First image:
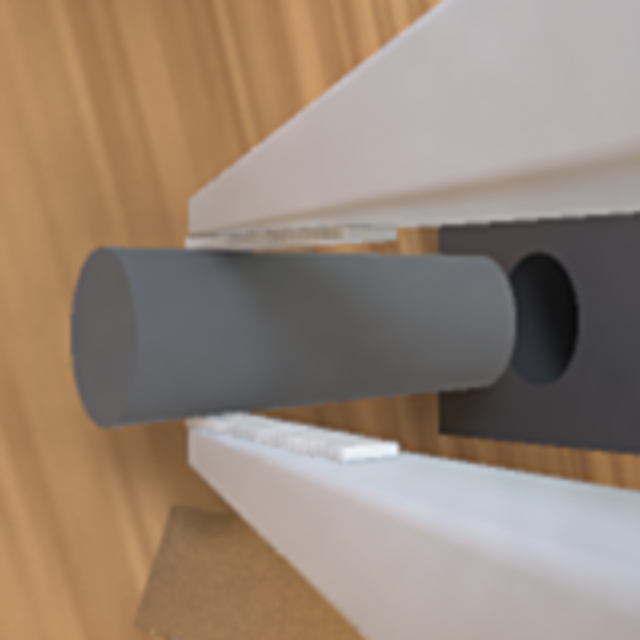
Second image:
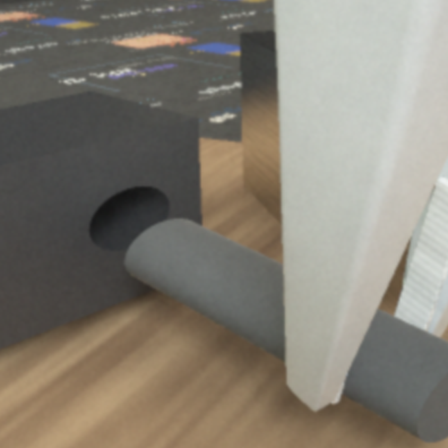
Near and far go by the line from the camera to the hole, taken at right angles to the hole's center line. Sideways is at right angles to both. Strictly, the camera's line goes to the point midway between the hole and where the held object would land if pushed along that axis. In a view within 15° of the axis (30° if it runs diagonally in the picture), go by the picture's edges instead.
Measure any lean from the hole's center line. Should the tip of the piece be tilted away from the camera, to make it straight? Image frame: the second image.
Yes

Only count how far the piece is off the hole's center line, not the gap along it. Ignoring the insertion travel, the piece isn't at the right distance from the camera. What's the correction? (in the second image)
Bring it closer to the camera.

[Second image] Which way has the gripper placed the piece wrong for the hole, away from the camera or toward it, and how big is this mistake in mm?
Away from the camera, 2.1 mm.

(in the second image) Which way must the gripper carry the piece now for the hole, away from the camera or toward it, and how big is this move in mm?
Toward the camera, 2.1 mm.

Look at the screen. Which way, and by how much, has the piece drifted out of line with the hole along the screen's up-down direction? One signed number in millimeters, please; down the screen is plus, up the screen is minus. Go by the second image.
+3.0 mm

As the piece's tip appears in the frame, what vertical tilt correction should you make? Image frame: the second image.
Tip tilted down

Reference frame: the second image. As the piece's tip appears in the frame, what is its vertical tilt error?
Tip tilted up
